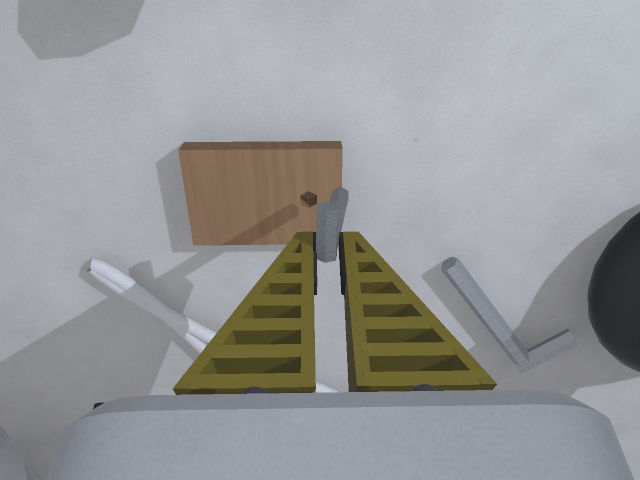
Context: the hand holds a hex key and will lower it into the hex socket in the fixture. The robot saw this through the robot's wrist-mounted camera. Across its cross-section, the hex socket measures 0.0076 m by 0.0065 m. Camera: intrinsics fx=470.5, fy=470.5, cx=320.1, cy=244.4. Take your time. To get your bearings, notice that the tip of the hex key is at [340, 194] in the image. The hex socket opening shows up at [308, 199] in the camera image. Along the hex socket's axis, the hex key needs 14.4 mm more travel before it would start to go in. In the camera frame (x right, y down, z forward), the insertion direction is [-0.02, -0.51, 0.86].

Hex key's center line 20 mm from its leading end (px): [334, 219]
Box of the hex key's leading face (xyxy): [333, 187, 347, 201]
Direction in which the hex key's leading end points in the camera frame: [0.14, -0.50, 0.85]
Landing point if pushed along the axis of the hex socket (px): [338, 179]

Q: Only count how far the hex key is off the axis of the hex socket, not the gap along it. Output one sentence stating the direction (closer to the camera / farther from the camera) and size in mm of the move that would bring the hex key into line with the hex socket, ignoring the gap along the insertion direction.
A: Move it 8 mm farther from the camera.

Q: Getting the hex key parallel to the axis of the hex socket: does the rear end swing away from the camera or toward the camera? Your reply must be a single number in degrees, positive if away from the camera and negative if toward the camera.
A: +0.7
